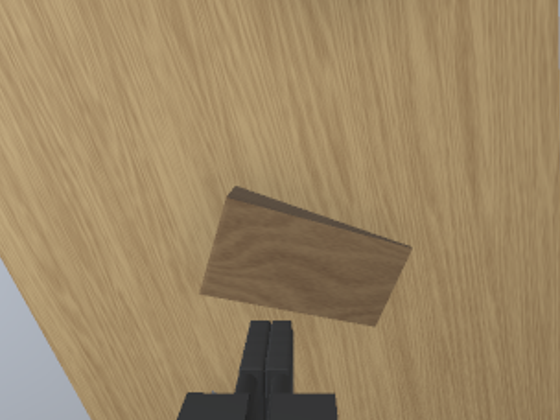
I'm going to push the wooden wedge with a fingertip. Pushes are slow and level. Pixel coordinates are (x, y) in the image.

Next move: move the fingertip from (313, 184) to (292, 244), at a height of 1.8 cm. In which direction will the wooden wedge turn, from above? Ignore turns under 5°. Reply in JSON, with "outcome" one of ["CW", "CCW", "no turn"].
{"outcome": "no turn"}
